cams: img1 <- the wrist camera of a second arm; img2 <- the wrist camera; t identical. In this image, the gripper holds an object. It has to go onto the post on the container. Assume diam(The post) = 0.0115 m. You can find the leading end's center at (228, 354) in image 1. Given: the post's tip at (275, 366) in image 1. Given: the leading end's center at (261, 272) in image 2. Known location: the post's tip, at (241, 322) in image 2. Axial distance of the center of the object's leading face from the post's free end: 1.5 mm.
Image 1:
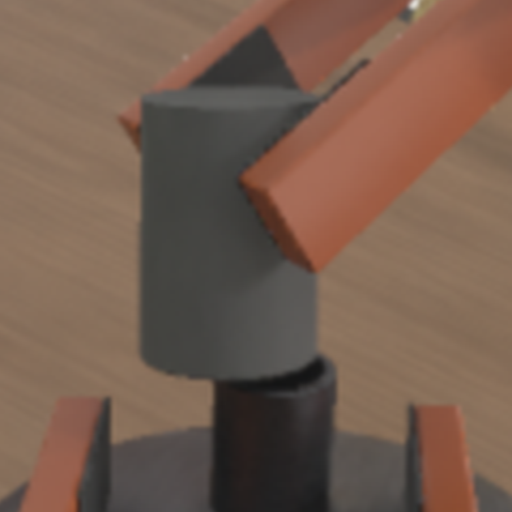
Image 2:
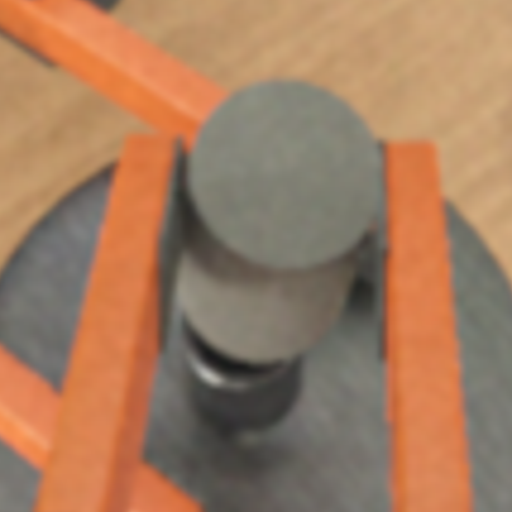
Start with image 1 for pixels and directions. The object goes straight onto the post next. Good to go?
No. Swing the object's tail end 7° toward the camera, pivoting on its leading end. Shift the object 0.4 cm right and 0.1 cm away from the camera. Then guide it straight on.
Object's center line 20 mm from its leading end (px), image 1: (229, 137)
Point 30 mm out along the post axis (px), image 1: (288, 49)
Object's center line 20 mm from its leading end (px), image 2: (282, 187)
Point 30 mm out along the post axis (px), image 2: (228, 179)
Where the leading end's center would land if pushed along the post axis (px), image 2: (261, 278)
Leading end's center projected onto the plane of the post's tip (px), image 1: (228, 369)
